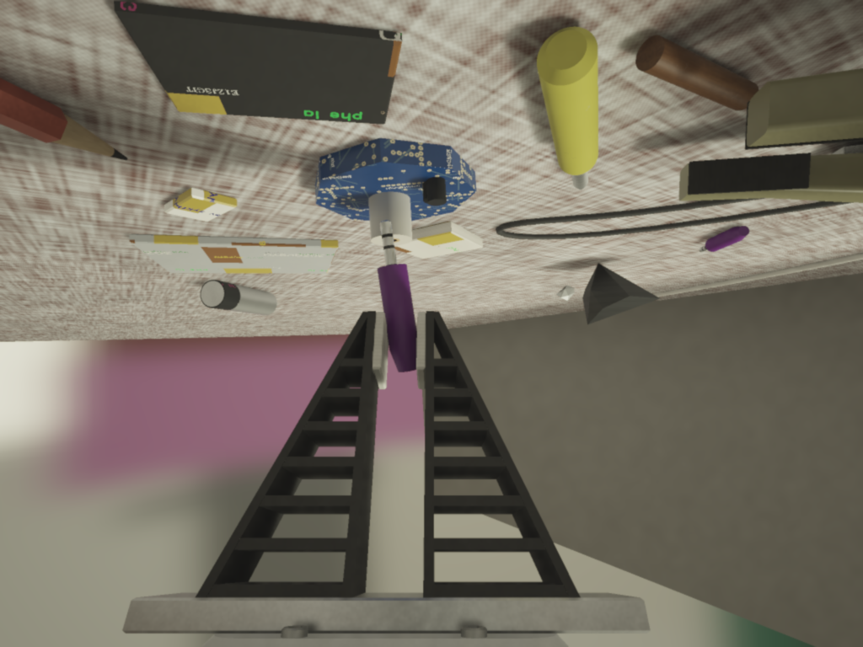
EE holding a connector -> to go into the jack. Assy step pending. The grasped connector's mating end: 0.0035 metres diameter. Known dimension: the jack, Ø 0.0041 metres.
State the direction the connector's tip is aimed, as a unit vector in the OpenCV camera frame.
[-0.15, -0.99, -0.03]
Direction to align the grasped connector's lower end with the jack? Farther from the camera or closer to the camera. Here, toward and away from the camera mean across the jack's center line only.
Farther
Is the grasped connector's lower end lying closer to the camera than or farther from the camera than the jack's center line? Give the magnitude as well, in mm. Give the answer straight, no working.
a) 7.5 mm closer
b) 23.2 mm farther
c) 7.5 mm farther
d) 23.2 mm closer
d
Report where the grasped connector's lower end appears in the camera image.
(385,221)
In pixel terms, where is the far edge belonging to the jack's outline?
(391,241)
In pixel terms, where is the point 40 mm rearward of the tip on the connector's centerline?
(404,350)
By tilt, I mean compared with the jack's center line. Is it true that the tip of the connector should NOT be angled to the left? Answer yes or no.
yes
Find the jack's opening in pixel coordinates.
(391,240)
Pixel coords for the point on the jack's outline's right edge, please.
(397,240)
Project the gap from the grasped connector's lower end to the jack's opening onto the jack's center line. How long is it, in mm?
0.3 mm
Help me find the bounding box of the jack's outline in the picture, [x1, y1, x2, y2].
[386, 238, 397, 241]
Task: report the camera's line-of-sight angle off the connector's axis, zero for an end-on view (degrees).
77°
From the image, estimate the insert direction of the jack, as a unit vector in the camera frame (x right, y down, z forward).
[-0.06, -1.00, 0.06]
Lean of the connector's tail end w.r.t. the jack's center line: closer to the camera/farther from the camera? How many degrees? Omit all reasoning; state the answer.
Farther, 5°
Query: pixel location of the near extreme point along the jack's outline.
(391,238)
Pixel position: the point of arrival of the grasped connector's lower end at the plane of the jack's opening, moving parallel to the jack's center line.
(384,220)
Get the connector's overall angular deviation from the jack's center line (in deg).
7°
